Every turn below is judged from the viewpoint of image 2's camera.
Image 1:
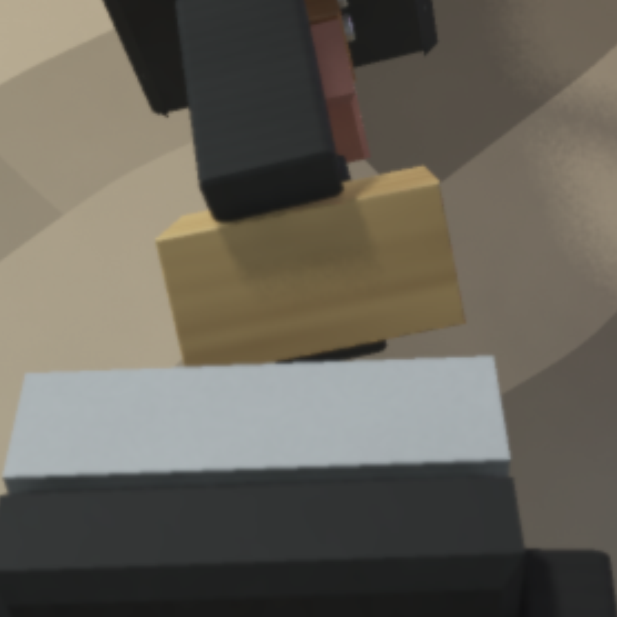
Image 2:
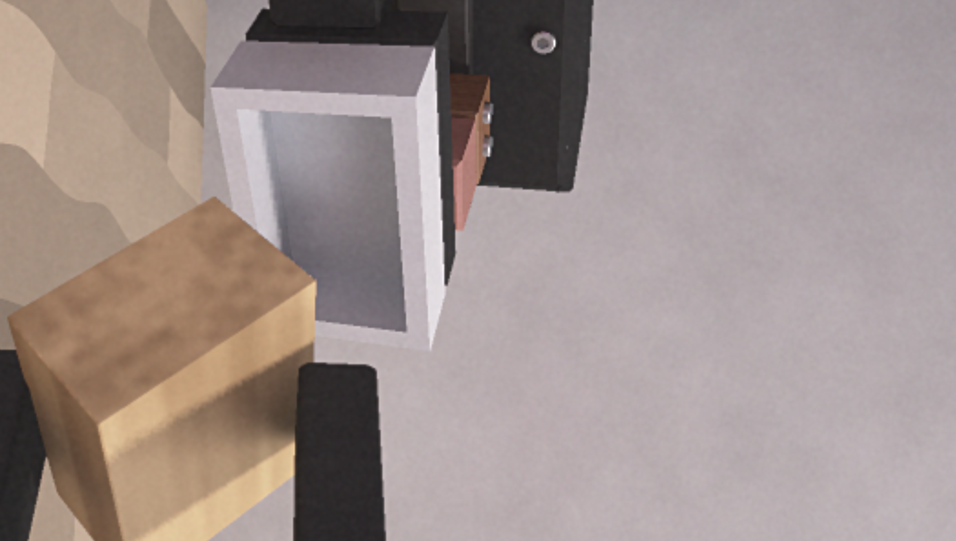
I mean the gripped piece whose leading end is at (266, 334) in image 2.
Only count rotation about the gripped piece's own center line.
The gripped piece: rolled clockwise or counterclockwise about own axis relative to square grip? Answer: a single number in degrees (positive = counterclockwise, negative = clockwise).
3
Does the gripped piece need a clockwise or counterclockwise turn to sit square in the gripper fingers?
clockwise
